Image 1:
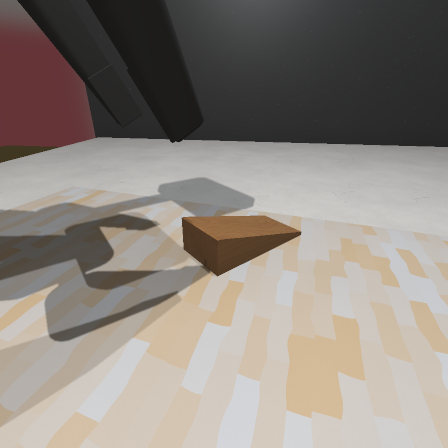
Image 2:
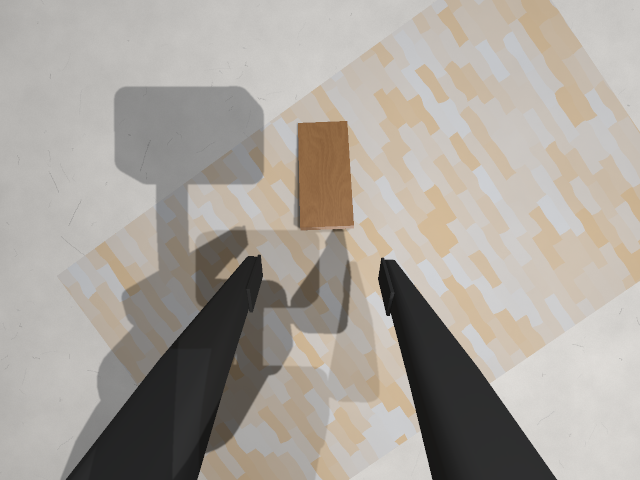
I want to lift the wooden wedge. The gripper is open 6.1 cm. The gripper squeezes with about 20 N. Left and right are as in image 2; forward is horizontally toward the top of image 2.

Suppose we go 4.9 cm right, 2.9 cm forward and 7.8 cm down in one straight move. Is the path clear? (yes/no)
no
